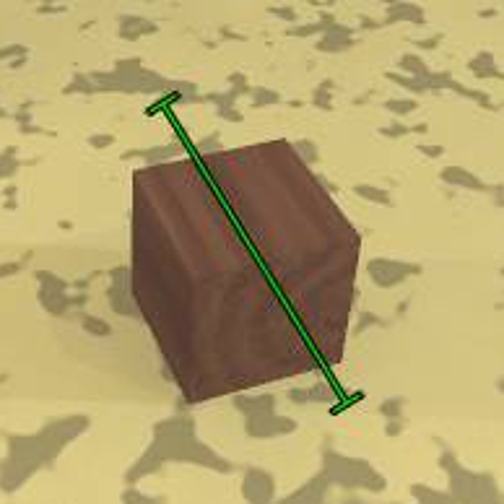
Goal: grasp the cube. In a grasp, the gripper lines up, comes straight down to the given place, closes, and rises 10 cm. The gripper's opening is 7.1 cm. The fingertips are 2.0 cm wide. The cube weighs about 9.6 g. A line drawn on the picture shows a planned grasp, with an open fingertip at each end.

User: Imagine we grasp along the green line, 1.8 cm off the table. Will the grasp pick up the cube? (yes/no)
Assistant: yes
